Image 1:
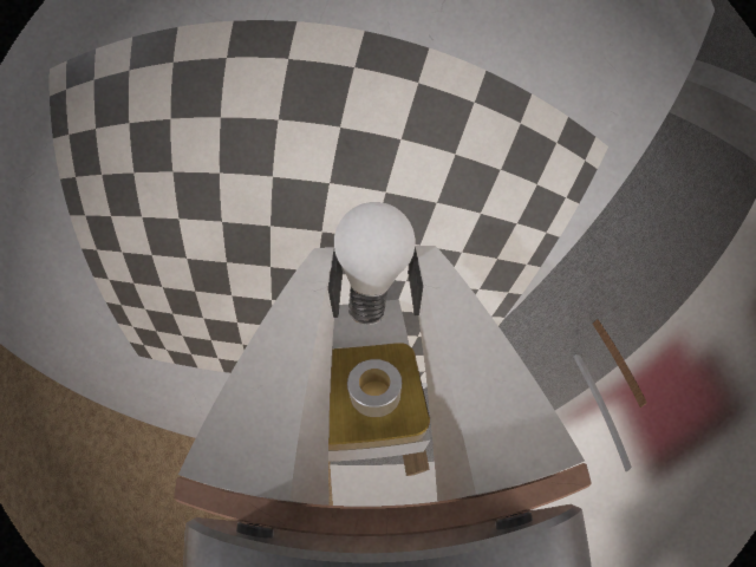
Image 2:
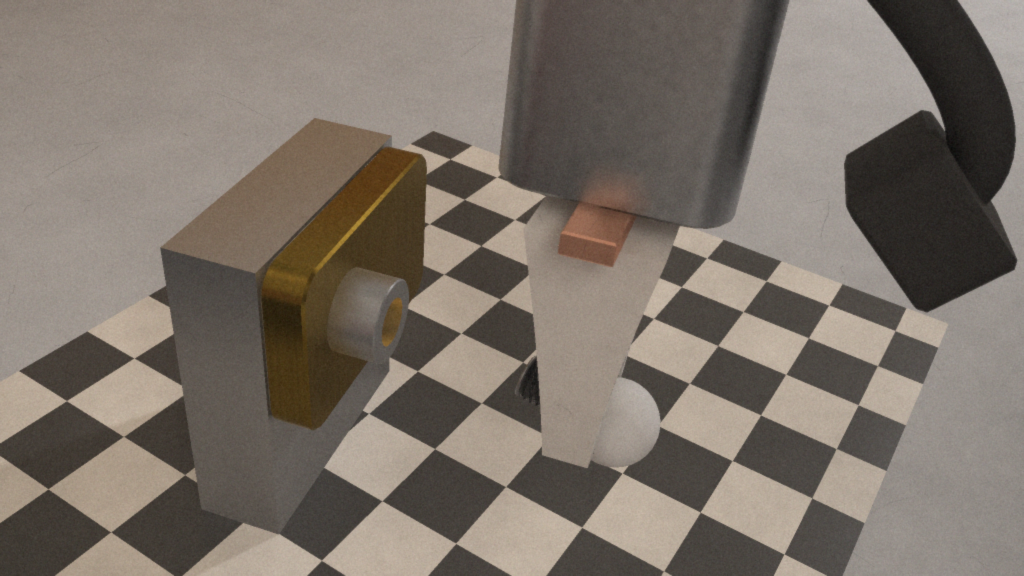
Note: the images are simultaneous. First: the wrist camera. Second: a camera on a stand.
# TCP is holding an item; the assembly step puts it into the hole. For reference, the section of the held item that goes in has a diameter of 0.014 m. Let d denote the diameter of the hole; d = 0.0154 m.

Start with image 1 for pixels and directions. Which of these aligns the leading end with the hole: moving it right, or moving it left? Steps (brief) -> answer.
Leading end at (366, 313), hole at (374, 381)
Gap along the axis ≈ 42.8 mm
Pushed straight in, it lands at (370, 369)
Its miss has a component of 3.5 px left
Scale that way ≈ 2.01 px/mm
Offset = 3.5 / 2.01 = 1.7 mm
Answer: right
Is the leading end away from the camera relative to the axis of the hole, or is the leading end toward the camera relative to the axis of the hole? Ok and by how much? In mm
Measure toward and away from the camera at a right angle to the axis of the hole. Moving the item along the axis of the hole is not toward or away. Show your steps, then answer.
Image 1: leading end at (366, 313), hole at (374, 381)
Image 2: leading end at (525, 374), hole at (392, 321)
Let g be the gap along the axis, d the offset away from image 1's camera, and s the offset to the right in image 1
s ≈ -1.8 mm
In image 1 it looks 26.1 mm out along the axis: 0.45 g + 0.89 d + 0.01 s = 26.1
In image 2 it looks 42.6 mm out along the axis: 0.95 g + 0.19 d - 0.25 s = 42.6
Solving: g = 42.8 mm, d = 7.7 mm
Answer: away, 7.7 mm
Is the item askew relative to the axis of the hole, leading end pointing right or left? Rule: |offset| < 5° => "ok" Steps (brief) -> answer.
Leading end at (366, 313)
30 mm back along its center line: (374, 242)
If it were straight, that would be at (362, 249)
The difference has a component of 13.0 px right
At about 3.15 px/mm, that's 13.0 / 3.15 = 4.1 mm
Its rear end leans asin(4.1 / 30) = 8° that way, so its leading end points left
Answer: left
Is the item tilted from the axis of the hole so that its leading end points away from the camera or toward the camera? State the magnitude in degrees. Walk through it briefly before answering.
If it were straight, the item would be seen about 41° from end-on
It's seen about 50° from end-on
Its rear end leans 50 - 41 = 9° away from the camera, so its leading end points toward the camera
Answer: toward, 9°
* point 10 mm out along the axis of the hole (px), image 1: (374, 372)
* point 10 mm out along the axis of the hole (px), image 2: (422, 330)
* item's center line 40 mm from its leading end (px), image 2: (645, 437)
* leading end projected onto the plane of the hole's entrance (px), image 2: (393, 338)
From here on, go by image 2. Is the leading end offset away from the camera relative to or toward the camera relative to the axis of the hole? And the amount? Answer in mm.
away, 6.1 mm
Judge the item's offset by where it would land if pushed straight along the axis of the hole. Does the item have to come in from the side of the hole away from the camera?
Yes
